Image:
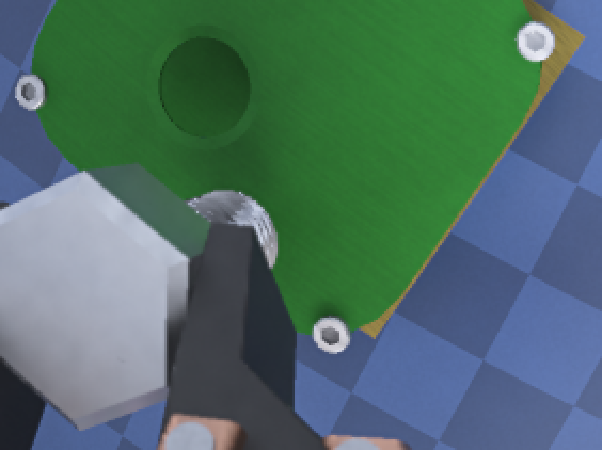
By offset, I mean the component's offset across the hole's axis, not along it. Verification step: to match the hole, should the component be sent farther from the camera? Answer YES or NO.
YES
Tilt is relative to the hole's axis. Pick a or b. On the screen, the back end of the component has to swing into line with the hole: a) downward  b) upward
a
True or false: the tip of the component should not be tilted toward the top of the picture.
False
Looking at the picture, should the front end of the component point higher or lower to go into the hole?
higher
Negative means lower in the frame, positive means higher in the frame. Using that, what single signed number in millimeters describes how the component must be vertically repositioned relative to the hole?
+24.5 mm
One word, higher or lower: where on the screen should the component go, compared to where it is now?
higher
